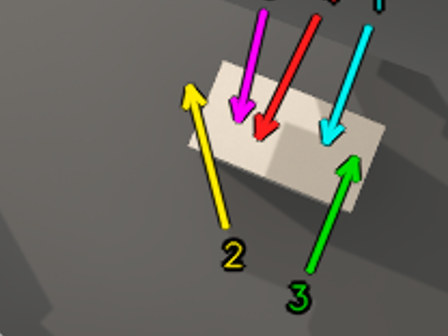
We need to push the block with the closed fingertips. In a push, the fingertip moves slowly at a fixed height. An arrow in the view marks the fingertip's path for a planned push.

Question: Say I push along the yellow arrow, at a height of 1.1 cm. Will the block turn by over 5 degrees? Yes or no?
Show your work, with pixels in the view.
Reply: The push goes from [225, 226] to [190, 88].
In the view, it goes mostly up.
The center of mass is at [285, 140].
The push's line passes left of the center of mass.
Pushing up, left of the center of mass, turns it clockwise.
Answer: Yes
